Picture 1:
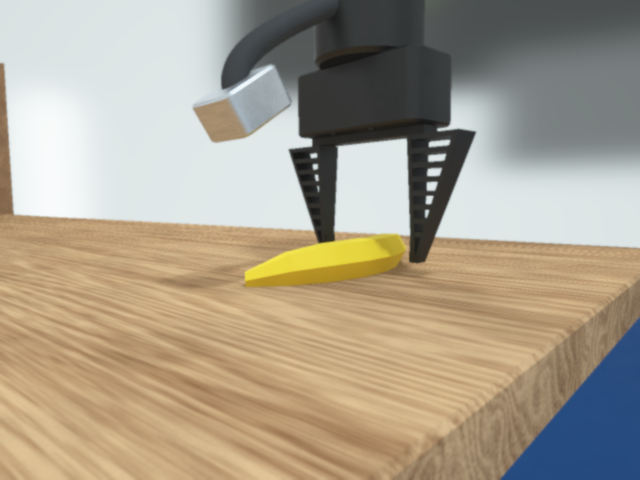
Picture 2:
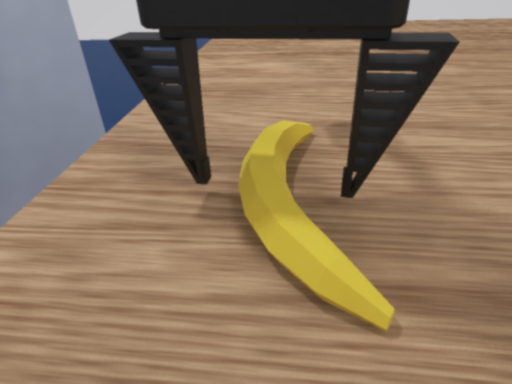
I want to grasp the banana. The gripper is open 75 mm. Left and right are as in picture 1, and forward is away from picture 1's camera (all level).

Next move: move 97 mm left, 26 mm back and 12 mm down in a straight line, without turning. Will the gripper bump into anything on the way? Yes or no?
Yes
